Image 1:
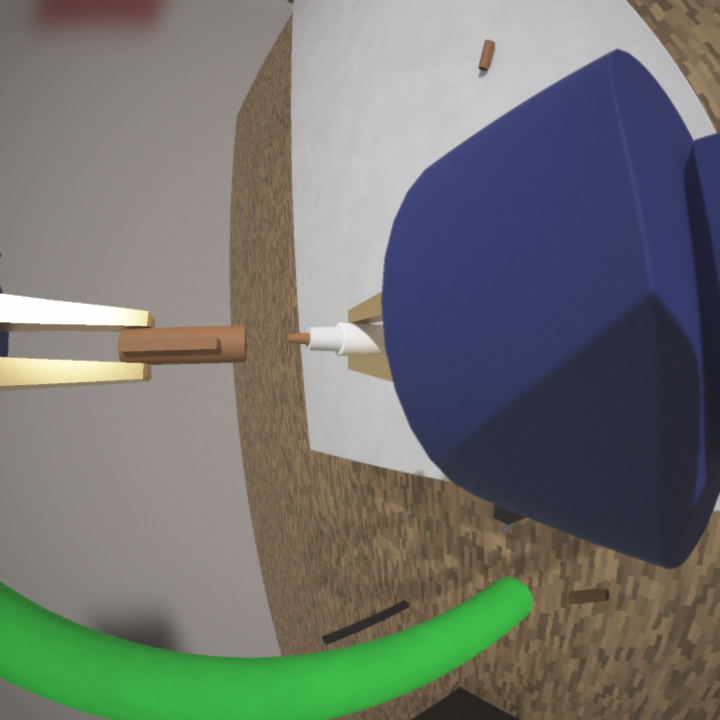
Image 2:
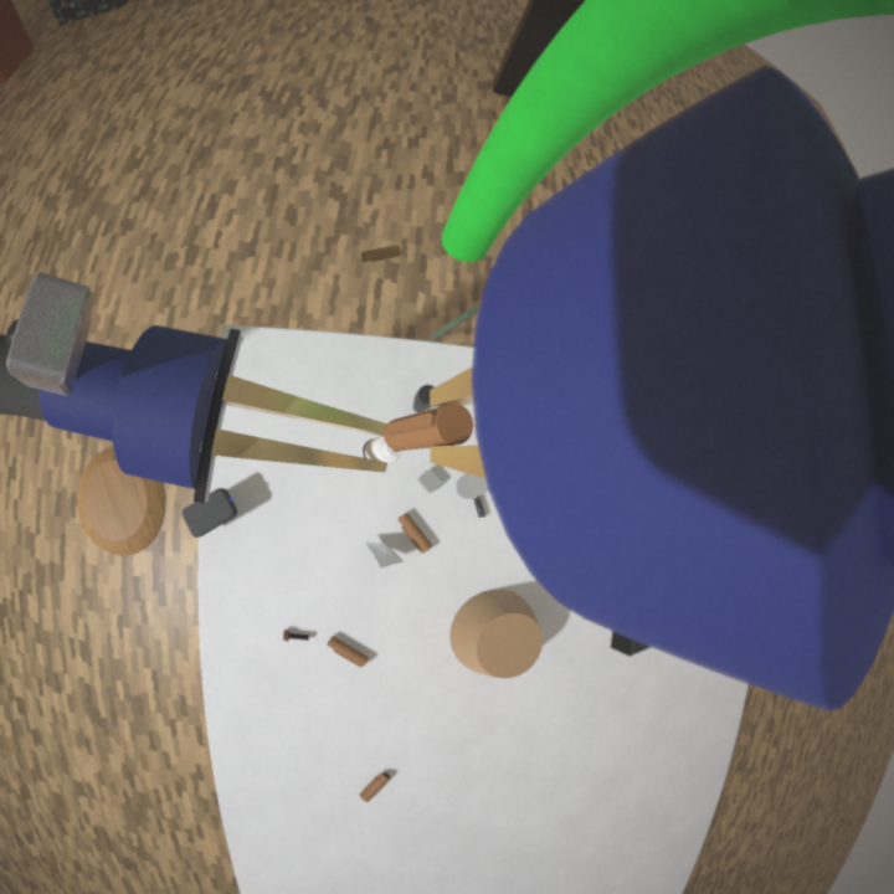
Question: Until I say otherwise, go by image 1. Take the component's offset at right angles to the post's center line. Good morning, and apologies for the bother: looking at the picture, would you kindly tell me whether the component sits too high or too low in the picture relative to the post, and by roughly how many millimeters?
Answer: Too low, by 2.4 mm

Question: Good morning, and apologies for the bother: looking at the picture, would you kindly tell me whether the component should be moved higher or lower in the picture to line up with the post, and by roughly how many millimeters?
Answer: Higher, by 2.4 mm

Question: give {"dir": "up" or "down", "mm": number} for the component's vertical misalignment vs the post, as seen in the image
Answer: {"dir": "down", "mm": 2.4}

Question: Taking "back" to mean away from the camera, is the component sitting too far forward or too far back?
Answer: too far forward

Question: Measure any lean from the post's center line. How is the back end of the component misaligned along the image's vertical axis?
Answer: Tilted down

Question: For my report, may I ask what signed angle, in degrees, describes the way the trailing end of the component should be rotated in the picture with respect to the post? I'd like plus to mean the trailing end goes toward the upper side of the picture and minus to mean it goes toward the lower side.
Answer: +2°

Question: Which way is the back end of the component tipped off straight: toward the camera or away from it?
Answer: The back end is tipped away from the camera.

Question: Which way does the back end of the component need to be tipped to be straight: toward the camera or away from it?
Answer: The back end needs to be tipped toward the camera.

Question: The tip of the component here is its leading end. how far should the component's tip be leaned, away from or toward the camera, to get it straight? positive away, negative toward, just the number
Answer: +7°
